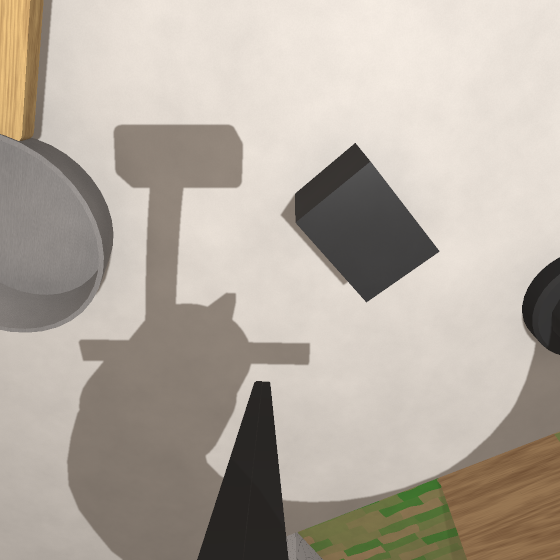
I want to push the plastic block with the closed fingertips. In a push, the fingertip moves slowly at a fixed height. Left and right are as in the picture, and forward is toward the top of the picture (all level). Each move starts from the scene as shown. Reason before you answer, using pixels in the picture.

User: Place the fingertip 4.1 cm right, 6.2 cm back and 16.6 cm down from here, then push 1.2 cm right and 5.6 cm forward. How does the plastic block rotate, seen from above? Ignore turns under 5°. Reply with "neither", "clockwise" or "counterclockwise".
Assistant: Center of mass: (360, 219)
Path: (329, 310) to (349, 243)
Looking along the push, its line passes 0.1 cm right of the center of mass.
The fingertip meets that side 37° from head-on, so it slides along it, and the force ends up right of the center of mass.
That turns it counterclockwise.
Answer: counterclockwise

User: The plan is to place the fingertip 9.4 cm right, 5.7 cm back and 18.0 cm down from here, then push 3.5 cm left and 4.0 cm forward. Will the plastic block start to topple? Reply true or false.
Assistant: Center of mass: (360, 219)
Path: (395, 297) to (355, 250)
The push is 0.6 cm up, and the edge of the base is 3.9 cm past the center of mass.
Tipping takes table friction over about 6.5, and most tables have less.
Answer: false
